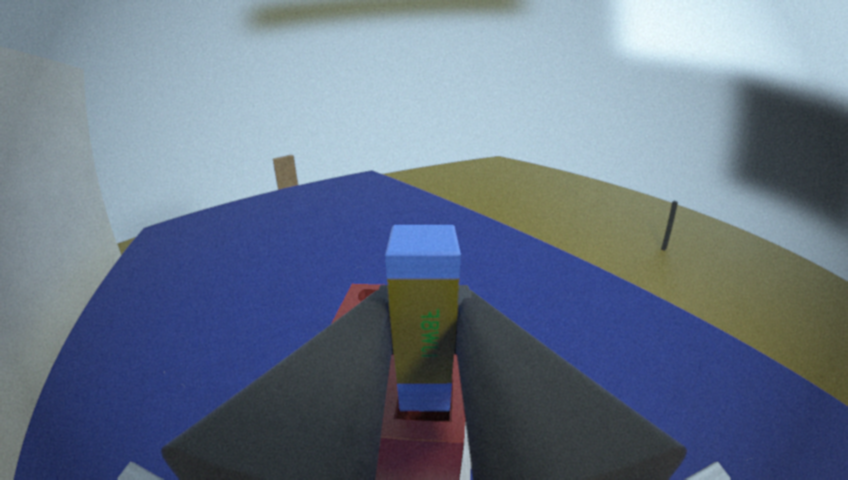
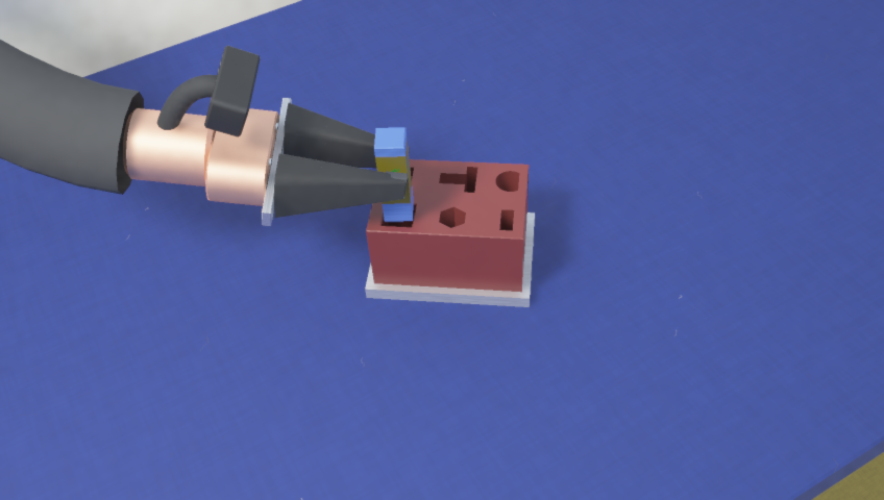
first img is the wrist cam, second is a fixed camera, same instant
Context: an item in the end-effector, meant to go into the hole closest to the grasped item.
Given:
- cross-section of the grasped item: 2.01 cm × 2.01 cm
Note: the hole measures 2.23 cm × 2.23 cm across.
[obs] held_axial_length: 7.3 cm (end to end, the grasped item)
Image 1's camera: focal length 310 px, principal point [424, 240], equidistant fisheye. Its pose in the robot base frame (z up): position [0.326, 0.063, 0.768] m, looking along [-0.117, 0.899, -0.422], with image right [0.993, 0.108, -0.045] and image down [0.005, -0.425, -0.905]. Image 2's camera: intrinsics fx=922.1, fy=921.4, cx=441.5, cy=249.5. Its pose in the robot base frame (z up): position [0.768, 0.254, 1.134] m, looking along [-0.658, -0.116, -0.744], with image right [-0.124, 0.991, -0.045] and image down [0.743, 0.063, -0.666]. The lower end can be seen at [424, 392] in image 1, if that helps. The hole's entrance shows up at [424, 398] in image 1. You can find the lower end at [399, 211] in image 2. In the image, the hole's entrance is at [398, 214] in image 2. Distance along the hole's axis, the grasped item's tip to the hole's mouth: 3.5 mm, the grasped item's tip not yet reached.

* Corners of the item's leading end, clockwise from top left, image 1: [404, 376], [445, 376], [447, 409], [402, 410]
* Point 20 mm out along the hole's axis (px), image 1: [422, 369]
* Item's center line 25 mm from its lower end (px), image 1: [424, 354]
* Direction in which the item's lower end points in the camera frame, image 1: [0.01, 0.91, 0.42]
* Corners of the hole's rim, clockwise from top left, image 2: [385, 203], [415, 204], [411, 226], [381, 225]
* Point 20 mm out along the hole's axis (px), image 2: [396, 195]
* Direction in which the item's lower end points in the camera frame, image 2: [0.05, 0.64, 0.77]
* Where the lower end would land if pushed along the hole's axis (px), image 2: [399, 214]
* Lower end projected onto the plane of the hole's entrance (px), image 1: [425, 397]
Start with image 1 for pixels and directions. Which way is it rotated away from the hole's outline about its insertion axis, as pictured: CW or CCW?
CCW
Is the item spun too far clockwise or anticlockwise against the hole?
anticlockwise
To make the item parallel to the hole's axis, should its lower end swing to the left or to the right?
Right
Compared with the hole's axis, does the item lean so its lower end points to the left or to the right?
Left
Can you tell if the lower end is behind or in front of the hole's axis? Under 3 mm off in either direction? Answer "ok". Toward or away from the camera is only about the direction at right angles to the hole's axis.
ok
